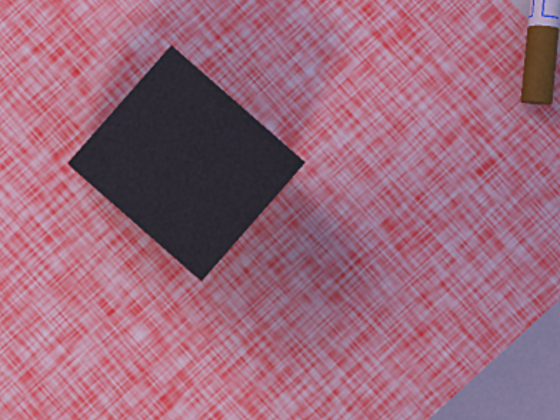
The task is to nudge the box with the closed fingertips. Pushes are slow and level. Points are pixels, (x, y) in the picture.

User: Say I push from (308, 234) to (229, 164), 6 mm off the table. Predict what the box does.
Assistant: It slides, and turns counterclockwise by about 10° (seen from above).
